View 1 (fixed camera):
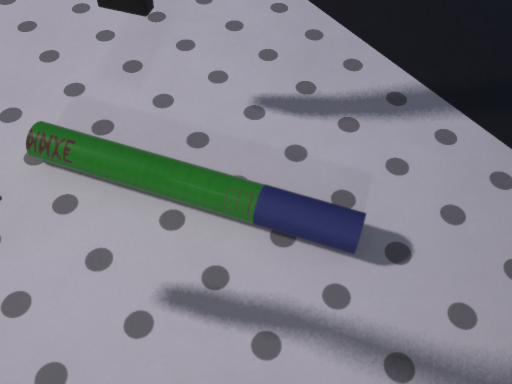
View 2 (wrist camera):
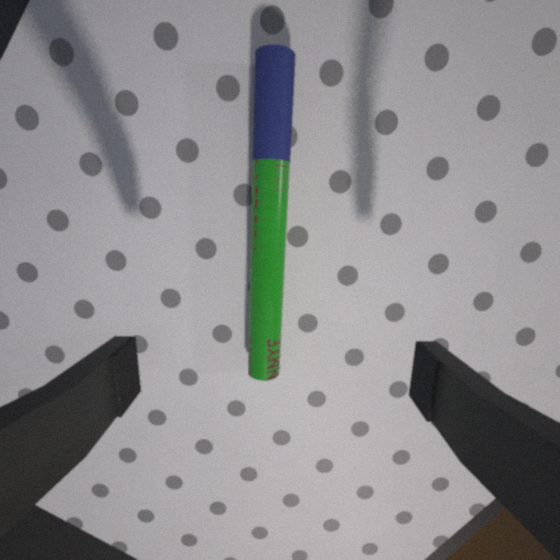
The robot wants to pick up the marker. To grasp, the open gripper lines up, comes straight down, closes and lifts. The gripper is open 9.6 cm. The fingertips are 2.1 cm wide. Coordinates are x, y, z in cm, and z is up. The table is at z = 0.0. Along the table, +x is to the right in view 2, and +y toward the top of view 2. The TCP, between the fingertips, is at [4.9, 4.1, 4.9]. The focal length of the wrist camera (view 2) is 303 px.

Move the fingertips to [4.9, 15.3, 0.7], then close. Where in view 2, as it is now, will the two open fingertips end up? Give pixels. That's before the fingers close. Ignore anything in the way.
[155, 58] and [393, 63]

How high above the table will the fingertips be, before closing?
0.7 cm

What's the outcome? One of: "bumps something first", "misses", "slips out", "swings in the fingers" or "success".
success
